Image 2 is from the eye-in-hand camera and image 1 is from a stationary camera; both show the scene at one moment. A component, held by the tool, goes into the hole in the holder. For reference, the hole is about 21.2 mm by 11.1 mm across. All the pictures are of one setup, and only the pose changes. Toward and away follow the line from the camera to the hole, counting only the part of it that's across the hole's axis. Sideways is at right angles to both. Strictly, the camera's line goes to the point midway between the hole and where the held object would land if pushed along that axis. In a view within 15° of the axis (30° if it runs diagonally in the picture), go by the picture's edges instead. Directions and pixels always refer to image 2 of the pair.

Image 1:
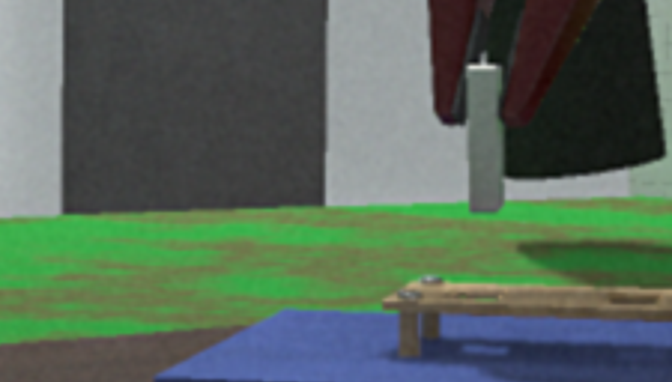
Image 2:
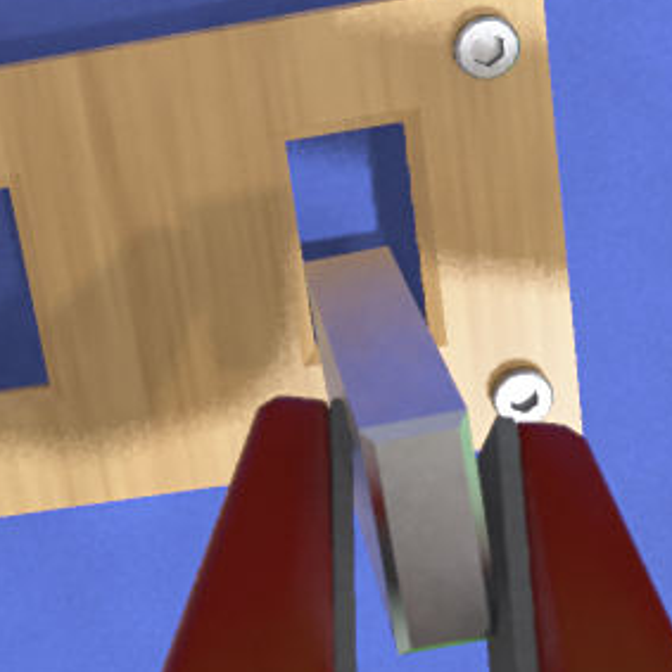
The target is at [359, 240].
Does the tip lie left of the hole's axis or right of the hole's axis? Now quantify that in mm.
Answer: 2.7 mm left
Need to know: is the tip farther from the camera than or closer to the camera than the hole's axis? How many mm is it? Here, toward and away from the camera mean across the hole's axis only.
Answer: 2.1 mm farther

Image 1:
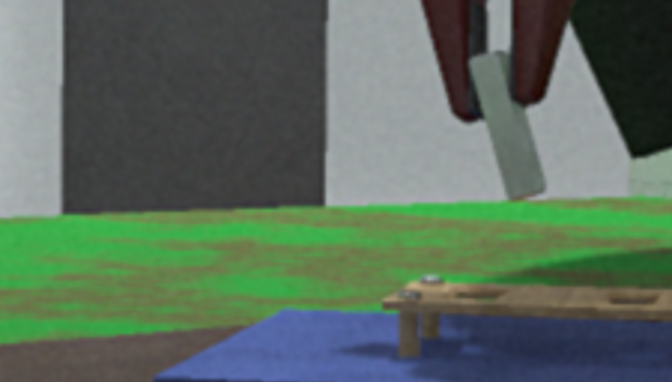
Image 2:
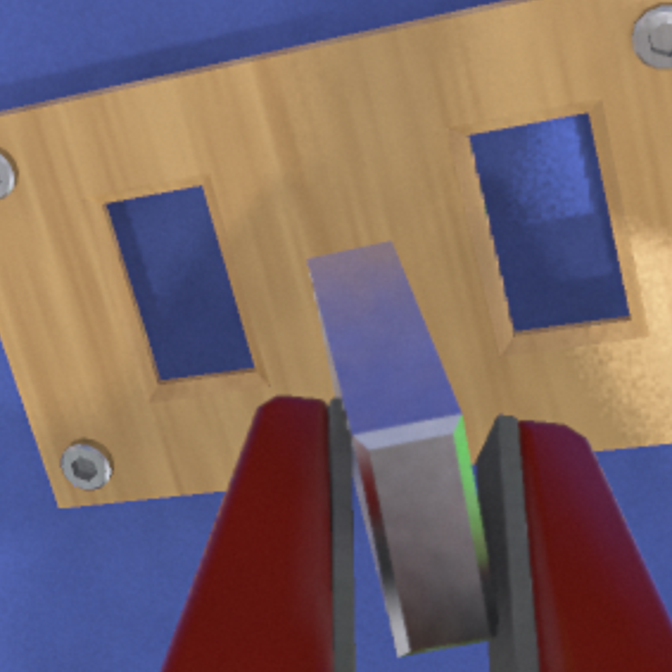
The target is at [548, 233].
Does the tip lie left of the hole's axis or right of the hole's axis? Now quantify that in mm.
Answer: 12.5 mm left
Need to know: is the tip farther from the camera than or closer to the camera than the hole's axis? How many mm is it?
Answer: 3.8 mm farther
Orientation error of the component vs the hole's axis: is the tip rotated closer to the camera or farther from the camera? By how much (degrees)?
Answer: 7° farther

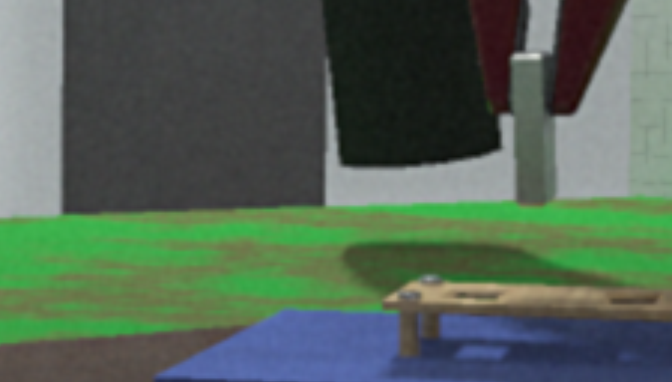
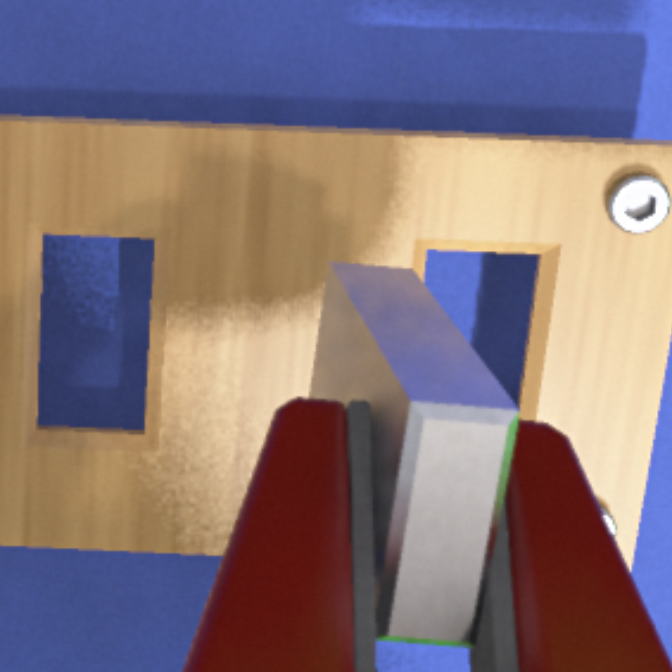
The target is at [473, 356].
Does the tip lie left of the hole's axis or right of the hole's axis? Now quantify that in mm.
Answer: 10.0 mm left
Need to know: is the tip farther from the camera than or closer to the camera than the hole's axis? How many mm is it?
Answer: 14.5 mm closer
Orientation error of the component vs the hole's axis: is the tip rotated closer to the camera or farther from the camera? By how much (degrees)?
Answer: 2° farther

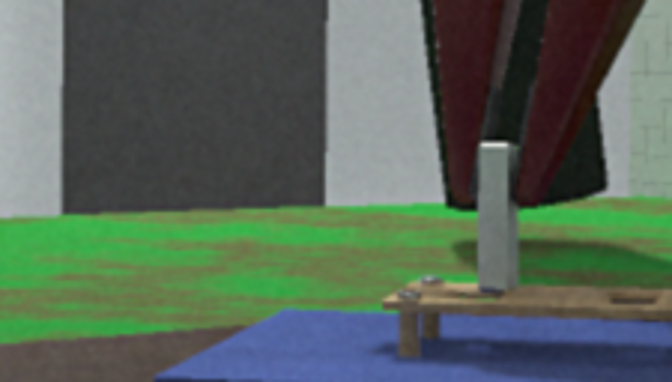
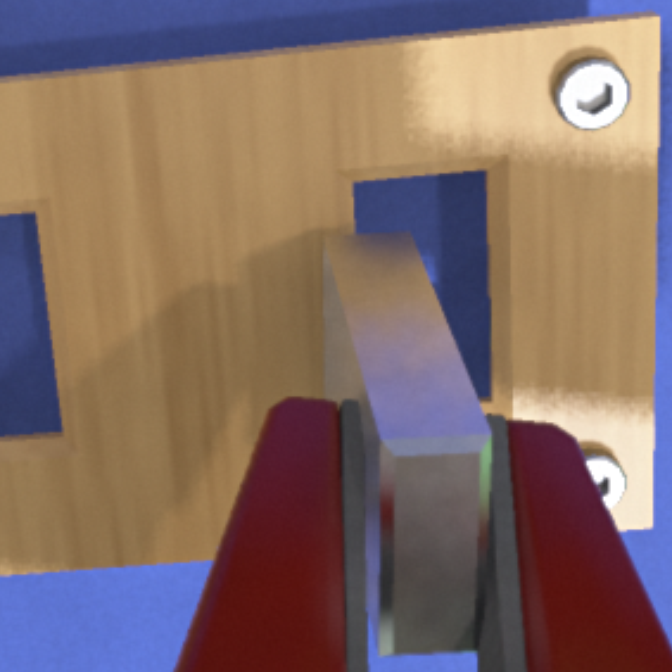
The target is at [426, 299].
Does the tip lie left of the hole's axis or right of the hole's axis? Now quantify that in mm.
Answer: 5.5 mm left
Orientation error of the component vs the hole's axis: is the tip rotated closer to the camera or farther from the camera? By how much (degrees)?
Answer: 4° closer
